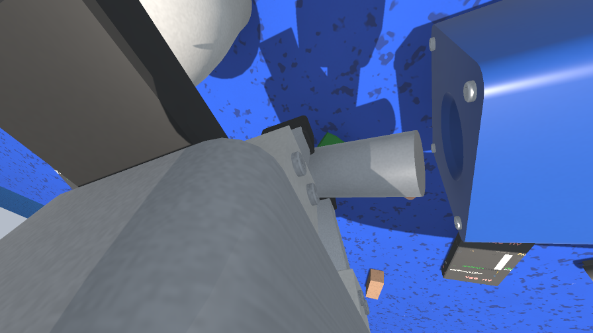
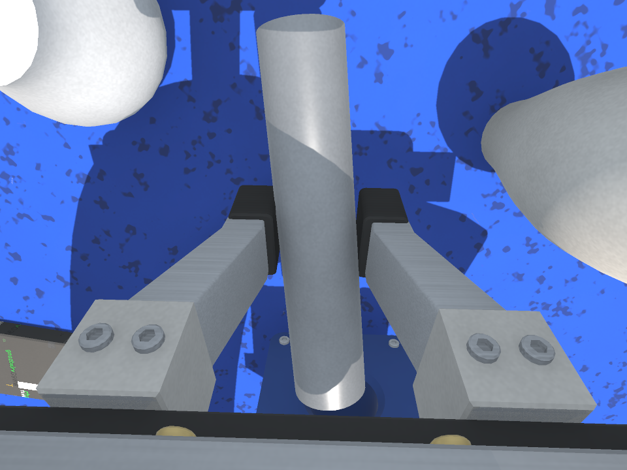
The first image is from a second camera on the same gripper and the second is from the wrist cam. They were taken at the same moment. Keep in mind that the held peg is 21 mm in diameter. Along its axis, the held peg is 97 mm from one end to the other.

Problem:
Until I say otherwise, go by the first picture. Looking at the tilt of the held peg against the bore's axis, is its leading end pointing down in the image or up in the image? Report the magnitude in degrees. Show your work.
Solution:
Leading end at (420, 163)
30 mm back along its center line: (334, 171)
If it were straight, that would be at (329, 173)
The difference has a component of 1.6 px up in the image
At about 2.58 px/mm, that's 1.6 / 2.58 = 0.6 mm
Its tail end leans asin(0.6 / 30) = 1° that way, so its leading end points down in the image
Final answer: Down, 1°
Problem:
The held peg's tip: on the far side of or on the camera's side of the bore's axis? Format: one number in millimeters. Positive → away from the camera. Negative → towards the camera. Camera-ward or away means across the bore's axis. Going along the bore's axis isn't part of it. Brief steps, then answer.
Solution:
The first picture: leading end at (420, 163), bore at (450, 137)
The second picture: leading end at (330, 385), bore at (343, 394)
Let g be the gap along the axis, d the offset away from the first picture's camera, and s the offset downward in the first picture
s ≈ 6.7 mm
In the first picture it looks 8.4 mm out along the axis: 0.98 g + 0.18 d - 0.01 s = 8.4
In the second picture it looks -4.1 mm across the axis (right is positive): -0.69 d - 0.72 s = -4.1
Solving: g = 8.8 mm, d = -1.0 mm
Final answer: -1.0
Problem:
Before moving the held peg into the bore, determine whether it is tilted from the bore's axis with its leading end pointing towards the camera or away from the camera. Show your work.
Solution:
Leading end at (420, 163)
30 mm back along its center line: (334, 171)
If it were straight, that would be at (329, 173)
The difference has a component of 4.4 px away from the camera
At about 0.74 px/mm, that's 4.4 / 0.74 = 5.9 mm
Its tail end leans asin(5.9 / 30) = 11° that way, so its leading end points towards the camera
Final answer: Towards
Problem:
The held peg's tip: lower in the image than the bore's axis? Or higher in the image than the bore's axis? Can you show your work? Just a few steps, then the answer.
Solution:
Leading end at (420, 163), bore at (450, 137)
Gap along the axis ≈ 8.8 mm
Pushed straight in, it lands at (453, 159)
Its miss has a component of 22.3 px down in the image
Scale that way ≈ 3.33 px/mm
Offset = 22.3 / 3.33 = 6.7 mm
Final answer: Lower
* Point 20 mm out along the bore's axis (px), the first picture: (380, 148)
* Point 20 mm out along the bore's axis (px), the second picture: (346, 345)
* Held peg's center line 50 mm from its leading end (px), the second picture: (316, 223)
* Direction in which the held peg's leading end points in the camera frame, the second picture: [0.08, 0.97, 0.23]
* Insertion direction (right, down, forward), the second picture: [-0.02, 0.92, 0.40]
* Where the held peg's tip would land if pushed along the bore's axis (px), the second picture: (329, 406)
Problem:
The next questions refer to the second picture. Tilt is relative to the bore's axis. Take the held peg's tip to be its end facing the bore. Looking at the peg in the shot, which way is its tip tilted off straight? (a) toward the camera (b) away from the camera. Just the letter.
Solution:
a
